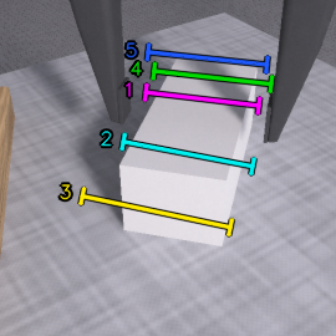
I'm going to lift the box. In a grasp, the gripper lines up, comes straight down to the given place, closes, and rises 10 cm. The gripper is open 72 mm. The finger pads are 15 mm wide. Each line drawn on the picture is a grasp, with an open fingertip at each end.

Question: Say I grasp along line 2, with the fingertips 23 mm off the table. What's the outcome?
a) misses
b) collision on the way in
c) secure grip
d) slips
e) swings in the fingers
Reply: c
